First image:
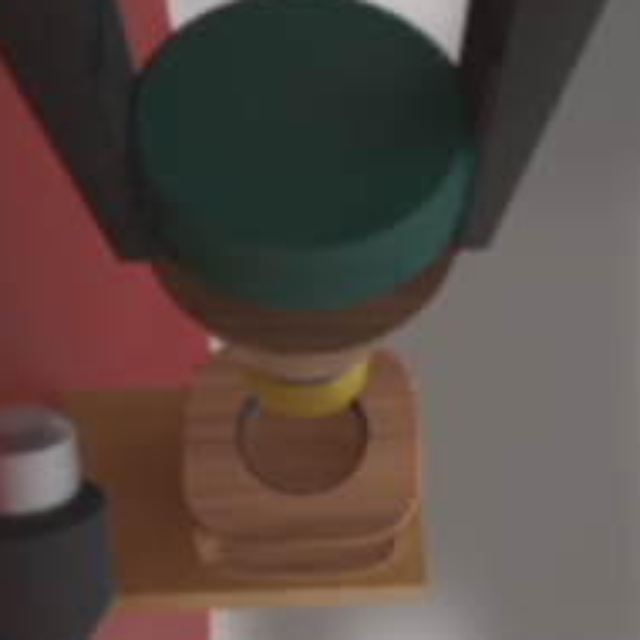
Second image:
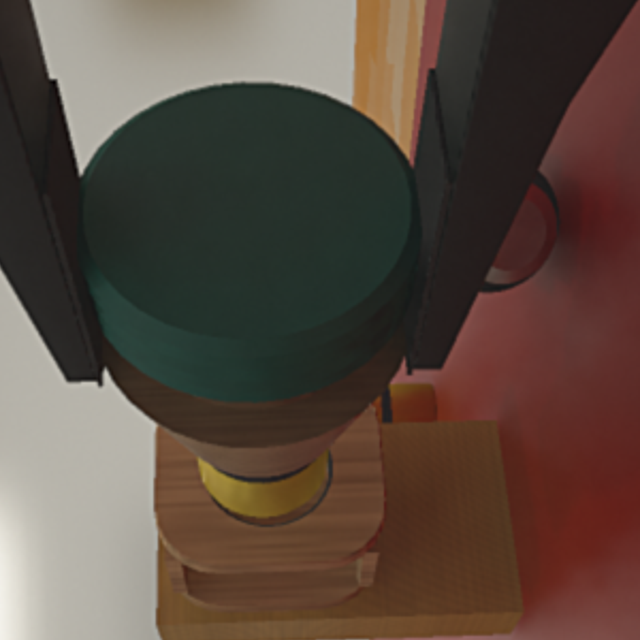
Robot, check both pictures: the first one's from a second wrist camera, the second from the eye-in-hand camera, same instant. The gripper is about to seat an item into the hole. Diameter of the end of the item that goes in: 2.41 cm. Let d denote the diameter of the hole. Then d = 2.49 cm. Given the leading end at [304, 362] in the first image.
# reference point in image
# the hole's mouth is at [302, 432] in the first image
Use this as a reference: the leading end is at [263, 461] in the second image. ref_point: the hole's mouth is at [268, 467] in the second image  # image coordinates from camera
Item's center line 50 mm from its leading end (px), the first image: [301, 203]
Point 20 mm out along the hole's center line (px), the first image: [300, 388]
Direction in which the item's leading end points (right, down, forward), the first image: [-0.02, 0.43, 0.90]
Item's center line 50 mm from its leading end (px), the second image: [253, 297]
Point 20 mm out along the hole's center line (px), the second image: [266, 417]
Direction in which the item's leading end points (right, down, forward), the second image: [0.00, 0.43, 0.90]
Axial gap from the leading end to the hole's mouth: 16.2 mm
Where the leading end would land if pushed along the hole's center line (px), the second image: [265, 499]
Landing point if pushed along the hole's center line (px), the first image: [305, 398]
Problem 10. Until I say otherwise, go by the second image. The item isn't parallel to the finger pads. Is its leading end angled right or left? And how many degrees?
Right, 1 degree
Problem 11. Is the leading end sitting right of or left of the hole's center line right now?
Left
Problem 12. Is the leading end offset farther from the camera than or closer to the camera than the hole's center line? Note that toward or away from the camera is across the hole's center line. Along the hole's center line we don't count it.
Closer
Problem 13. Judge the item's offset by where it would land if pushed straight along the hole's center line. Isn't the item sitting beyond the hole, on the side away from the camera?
No
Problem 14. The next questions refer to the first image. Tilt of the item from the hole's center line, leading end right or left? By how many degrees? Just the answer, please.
0 degrees
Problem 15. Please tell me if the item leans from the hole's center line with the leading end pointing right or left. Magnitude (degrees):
0 degrees
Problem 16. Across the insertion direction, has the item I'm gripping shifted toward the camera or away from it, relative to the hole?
It has shifted away from the camera.
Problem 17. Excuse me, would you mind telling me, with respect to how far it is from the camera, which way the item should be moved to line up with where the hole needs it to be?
Nearer the camera
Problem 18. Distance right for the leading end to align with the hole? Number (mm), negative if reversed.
-0.9
